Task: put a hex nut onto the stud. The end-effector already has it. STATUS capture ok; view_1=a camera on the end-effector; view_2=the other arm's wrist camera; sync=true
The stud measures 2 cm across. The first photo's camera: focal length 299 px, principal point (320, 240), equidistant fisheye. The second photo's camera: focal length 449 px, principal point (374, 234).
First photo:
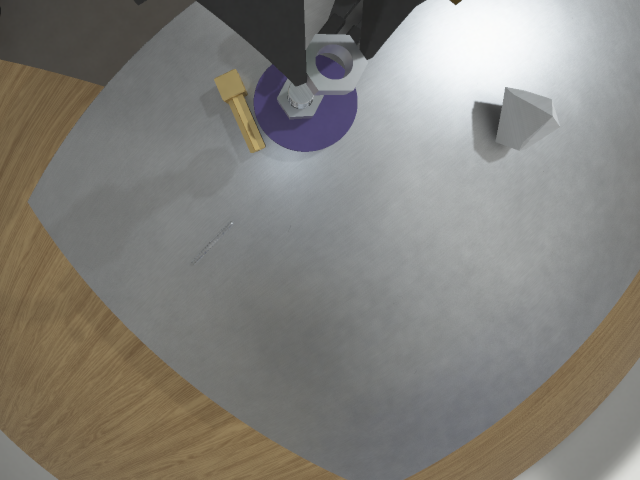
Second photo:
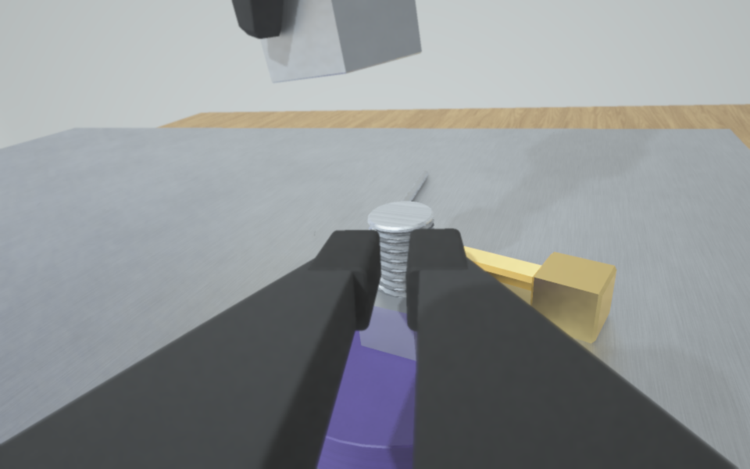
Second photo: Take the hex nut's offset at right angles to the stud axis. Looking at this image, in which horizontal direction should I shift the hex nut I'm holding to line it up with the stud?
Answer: To the right.
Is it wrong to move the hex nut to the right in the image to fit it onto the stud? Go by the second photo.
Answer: No
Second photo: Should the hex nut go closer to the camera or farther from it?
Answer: Farther
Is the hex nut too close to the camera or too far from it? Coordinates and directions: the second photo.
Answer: Too close
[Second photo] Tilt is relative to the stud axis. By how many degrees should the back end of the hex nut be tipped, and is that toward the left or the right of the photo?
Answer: 5°, toward the right.
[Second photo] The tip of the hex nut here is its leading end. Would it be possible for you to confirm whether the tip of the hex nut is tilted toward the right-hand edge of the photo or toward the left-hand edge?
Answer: It is tilted toward the right-hand edge.
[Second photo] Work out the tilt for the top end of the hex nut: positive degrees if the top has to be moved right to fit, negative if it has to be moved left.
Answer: +5°
